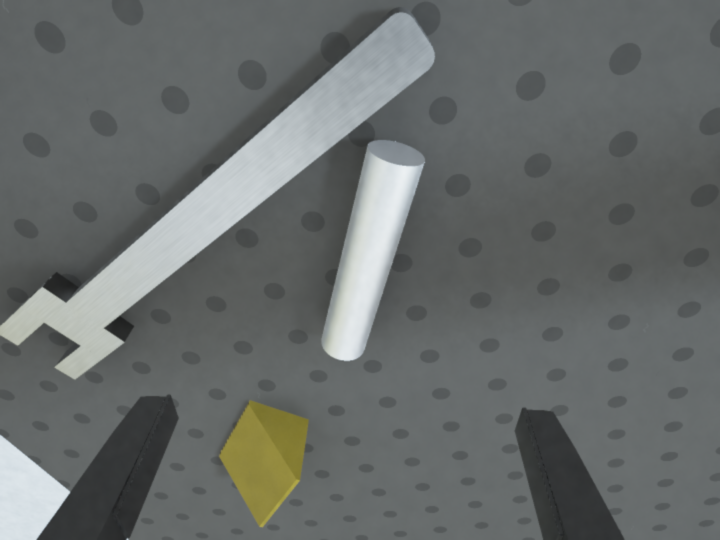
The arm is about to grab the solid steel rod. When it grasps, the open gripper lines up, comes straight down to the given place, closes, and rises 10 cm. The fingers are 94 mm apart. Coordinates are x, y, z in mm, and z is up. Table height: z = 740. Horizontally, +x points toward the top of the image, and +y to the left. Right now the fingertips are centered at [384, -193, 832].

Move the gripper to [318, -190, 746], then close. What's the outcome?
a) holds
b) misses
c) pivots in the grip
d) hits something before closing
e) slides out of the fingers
b

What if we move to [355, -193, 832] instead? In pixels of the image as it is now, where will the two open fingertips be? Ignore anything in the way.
[196, 464] and [499, 476]

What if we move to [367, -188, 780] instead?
[220, 324] and [464, 332]

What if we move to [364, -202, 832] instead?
[222, 449] and [536, 461]

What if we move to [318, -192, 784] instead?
[246, 411] and [460, 419]
